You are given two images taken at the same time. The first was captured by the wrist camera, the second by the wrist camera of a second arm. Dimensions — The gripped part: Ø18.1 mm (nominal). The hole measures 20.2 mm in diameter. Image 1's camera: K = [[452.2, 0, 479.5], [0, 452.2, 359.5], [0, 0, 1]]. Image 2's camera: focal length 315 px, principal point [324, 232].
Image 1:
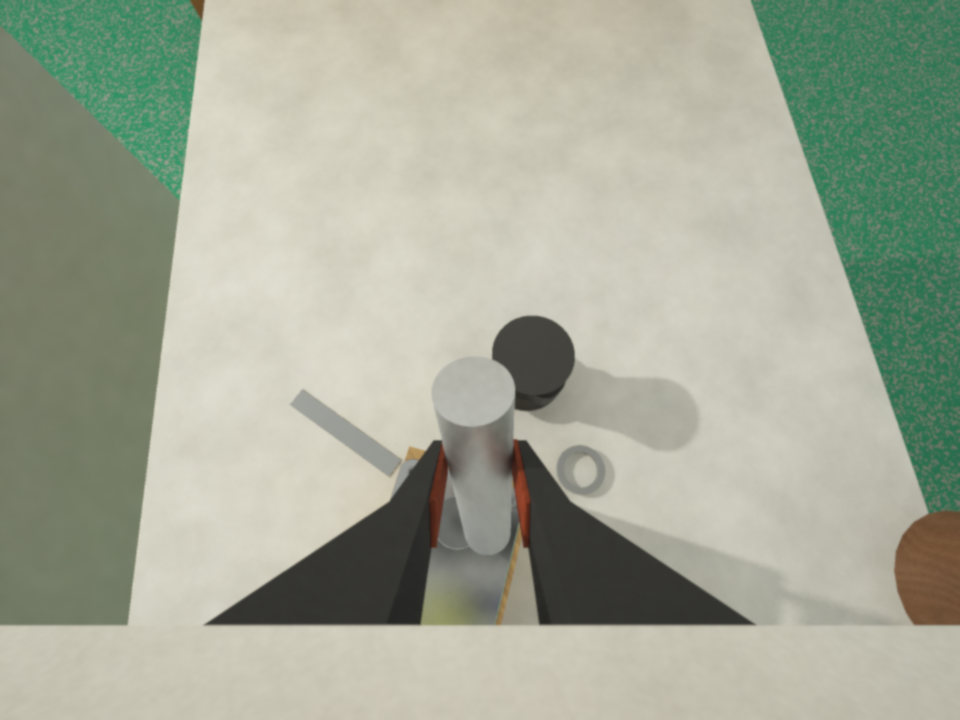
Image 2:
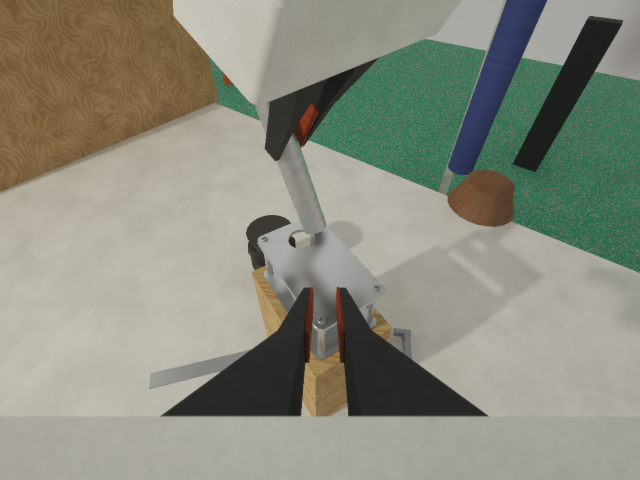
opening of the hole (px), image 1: [457, 522]
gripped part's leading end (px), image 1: [487, 530]
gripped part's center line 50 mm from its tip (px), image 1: [482, 480]
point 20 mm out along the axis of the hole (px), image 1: [454, 525]
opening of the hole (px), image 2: [301, 239]
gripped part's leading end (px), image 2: [315, 227]
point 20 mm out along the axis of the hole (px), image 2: [300, 219]
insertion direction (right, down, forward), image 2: [-0.02, 0.70, 0.71]
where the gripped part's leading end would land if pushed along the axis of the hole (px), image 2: [315, 232]
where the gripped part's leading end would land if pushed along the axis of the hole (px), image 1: [487, 529]

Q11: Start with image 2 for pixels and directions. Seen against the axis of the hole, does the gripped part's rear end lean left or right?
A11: left

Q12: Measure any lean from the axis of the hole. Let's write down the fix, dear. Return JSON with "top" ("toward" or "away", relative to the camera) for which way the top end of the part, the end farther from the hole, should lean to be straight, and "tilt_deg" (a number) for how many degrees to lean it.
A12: {"top": "toward", "tilt_deg": 13}

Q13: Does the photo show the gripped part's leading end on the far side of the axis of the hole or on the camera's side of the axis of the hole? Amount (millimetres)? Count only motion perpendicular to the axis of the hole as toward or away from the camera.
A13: far side, 6.6 mm

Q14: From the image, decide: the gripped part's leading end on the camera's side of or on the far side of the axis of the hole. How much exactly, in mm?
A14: far side, 6.6 mm
